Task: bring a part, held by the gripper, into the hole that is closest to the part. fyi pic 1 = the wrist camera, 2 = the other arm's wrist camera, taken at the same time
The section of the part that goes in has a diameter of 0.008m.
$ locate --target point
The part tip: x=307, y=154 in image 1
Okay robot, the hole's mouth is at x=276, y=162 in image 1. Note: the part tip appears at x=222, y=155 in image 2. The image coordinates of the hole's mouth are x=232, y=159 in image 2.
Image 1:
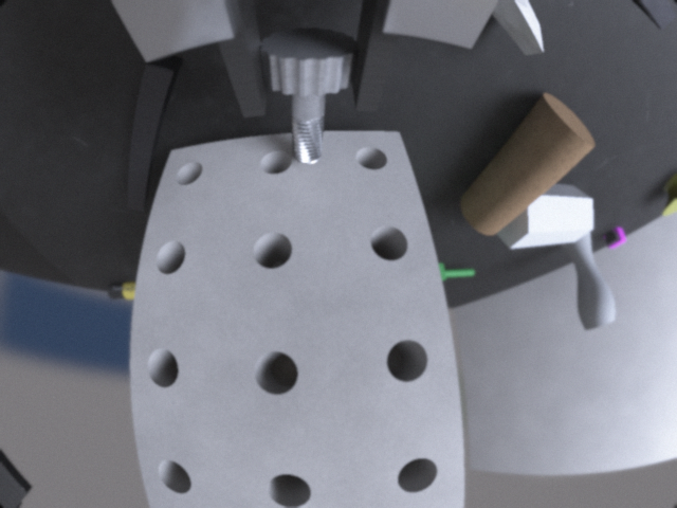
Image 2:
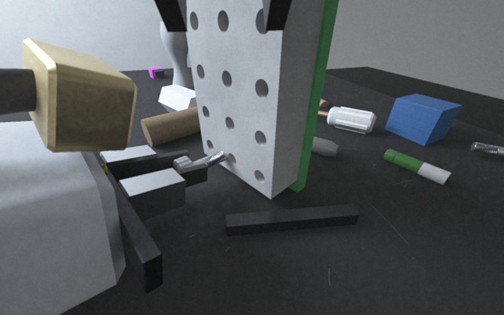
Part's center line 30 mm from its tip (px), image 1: x=309, y=55
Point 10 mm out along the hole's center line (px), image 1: x=271, y=135
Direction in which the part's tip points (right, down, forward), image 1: [-0.09, 0.39, 0.92]
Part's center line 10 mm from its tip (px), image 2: x=211, y=160
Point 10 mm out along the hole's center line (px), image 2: x=220, y=164
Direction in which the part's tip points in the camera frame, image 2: [0.75, -0.36, 0.55]
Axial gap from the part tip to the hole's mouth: 1.4 mm
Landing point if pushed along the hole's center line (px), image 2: x=224, y=154
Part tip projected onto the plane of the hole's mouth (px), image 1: x=307, y=158
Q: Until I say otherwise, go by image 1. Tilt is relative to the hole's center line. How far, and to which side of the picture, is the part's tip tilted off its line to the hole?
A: 2.4° to the left
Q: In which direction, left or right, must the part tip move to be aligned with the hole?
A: Left
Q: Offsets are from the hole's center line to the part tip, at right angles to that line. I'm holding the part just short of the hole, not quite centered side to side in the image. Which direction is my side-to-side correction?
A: Leftward.
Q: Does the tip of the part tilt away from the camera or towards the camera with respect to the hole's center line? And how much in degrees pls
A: Away, 0.7 degrees
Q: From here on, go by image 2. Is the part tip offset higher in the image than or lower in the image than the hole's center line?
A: Higher
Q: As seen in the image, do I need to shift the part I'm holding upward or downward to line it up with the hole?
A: downward
